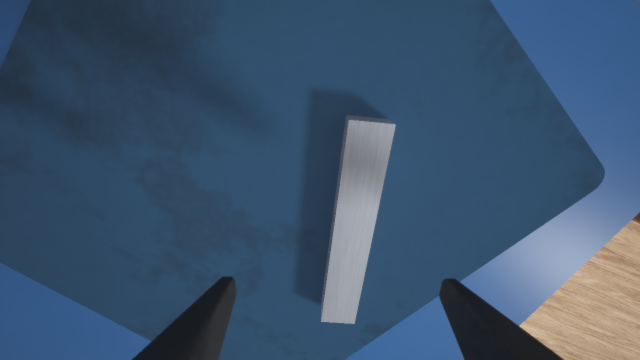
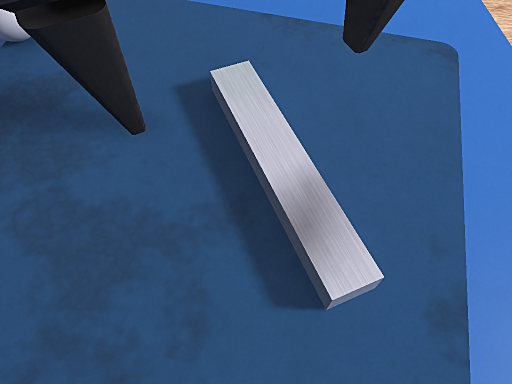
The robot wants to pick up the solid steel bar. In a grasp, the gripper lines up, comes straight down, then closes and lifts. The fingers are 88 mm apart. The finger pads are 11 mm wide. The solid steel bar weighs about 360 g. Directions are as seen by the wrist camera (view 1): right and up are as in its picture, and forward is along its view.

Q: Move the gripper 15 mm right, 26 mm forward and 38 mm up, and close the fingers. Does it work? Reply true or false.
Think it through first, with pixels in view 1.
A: Open fingertips: [280, 194] and [446, 196]
Their height above the table: 20 mm
Way in: clear.
Between the pads: nothing. They close 6 mm short of it.
Answer: false

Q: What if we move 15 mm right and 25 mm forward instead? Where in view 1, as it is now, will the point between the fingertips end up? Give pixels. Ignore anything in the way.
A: [364, 267]

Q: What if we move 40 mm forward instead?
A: [333, 259]
